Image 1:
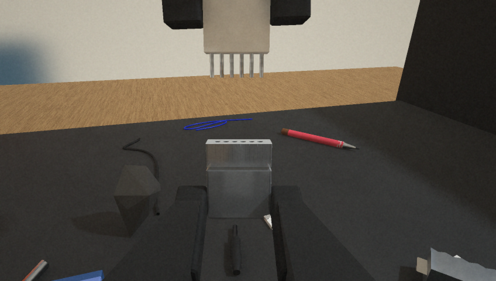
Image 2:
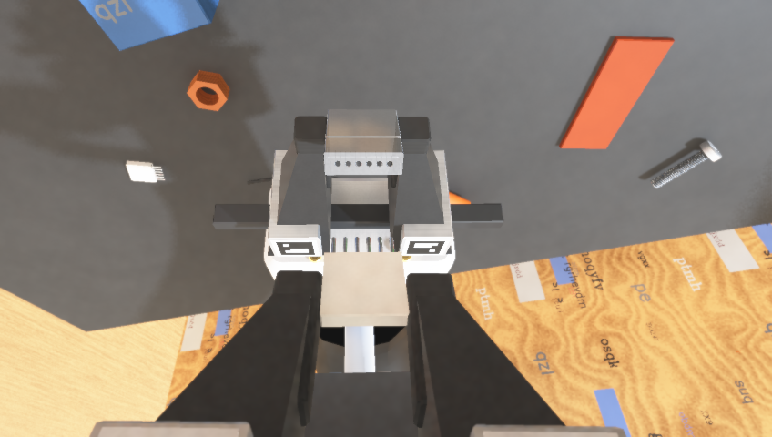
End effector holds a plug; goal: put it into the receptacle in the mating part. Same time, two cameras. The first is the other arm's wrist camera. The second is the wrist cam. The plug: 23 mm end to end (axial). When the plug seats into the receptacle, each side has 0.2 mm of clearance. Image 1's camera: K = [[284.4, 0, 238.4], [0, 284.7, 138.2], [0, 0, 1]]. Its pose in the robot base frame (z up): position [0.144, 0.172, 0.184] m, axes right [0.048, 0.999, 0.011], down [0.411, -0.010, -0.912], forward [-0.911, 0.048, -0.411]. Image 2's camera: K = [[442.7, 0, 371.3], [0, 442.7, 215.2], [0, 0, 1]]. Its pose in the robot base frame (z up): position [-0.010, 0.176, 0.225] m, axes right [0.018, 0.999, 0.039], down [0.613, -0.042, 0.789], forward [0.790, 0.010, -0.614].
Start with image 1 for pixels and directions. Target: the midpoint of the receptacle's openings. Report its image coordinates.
(238, 141)

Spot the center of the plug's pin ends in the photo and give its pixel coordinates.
(236, 77)

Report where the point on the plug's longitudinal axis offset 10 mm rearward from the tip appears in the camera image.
(236, 36)

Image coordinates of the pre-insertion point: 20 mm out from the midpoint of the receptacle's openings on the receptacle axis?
(238, 72)

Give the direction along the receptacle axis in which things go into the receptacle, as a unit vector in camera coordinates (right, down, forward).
[0.00, 0.98, 0.20]

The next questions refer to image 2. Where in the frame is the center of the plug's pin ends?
(362, 238)

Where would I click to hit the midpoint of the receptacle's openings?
(363, 163)

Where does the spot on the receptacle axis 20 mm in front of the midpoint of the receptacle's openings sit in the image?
(365, 216)

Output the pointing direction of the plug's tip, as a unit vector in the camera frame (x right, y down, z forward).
[-0.03, -0.64, 0.77]

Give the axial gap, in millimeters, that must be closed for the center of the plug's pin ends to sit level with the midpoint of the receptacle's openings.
19 mm

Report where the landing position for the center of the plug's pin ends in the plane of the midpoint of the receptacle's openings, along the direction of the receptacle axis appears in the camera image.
(361, 189)

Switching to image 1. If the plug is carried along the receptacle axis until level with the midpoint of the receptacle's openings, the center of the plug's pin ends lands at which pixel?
(236, 147)

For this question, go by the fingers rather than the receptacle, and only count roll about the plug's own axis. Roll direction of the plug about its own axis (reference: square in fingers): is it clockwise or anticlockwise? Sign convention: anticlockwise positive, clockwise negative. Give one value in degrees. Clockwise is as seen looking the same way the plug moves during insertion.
0

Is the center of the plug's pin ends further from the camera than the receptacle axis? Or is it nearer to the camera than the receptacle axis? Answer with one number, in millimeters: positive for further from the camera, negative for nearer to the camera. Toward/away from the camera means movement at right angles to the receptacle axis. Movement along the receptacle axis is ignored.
-8

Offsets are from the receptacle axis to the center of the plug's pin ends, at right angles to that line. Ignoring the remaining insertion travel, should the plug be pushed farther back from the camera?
Yes.

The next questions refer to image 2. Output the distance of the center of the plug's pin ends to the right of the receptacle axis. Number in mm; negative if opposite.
-1
